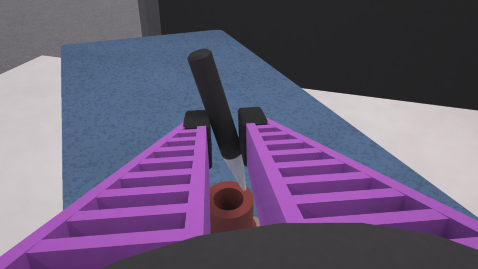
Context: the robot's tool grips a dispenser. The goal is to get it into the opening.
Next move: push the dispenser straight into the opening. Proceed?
No. Swing the dispenser's rear end 14.3° to the right and 4.4° nearer to the camera, pivoting on its tip. Move the dispenser 7.2 mm to the left and 2.7 mm further from the camera. Then push it straight in.
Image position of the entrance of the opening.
(228, 198)
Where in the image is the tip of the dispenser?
(244, 189)
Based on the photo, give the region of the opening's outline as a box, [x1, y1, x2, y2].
[213, 187, 243, 210]
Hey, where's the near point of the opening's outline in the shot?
(228, 210)
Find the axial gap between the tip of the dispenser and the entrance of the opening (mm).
8.6 mm
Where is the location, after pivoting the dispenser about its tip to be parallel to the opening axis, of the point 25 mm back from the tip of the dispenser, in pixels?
(244, 144)
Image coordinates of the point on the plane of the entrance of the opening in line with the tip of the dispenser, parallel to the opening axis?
(244, 202)
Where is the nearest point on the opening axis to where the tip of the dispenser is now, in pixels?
(227, 185)
